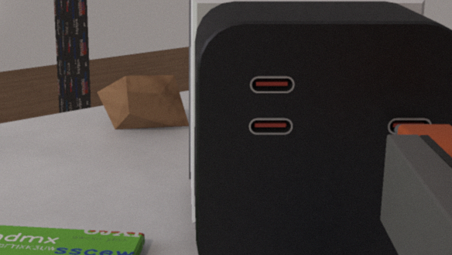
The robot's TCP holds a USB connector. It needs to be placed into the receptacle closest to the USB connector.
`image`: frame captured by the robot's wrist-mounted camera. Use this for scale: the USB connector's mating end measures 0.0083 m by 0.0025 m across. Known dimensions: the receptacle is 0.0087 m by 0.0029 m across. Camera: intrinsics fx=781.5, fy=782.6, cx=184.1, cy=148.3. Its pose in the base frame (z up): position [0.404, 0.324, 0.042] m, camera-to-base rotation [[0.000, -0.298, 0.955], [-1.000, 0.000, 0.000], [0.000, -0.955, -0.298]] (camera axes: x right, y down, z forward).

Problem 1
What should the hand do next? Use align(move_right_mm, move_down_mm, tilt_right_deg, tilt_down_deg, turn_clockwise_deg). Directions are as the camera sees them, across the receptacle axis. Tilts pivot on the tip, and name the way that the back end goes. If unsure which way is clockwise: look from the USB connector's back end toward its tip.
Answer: align(0.0, 0.2, 0, 0, 0)

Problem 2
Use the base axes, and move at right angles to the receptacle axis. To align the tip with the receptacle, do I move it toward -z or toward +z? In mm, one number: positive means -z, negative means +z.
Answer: +0.2

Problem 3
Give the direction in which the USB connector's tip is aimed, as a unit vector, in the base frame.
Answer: [1.00, 0.00, 0.00]

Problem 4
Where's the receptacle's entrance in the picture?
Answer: (409, 126)

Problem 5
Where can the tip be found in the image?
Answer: (413, 129)

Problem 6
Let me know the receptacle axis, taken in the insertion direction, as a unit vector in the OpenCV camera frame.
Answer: [0.00, -0.30, 0.95]

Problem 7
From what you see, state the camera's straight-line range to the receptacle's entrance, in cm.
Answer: 17.5 cm

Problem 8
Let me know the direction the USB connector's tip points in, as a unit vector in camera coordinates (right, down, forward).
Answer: [0.00, -0.30, 0.95]

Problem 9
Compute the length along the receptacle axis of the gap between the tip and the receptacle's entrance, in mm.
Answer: 3.0
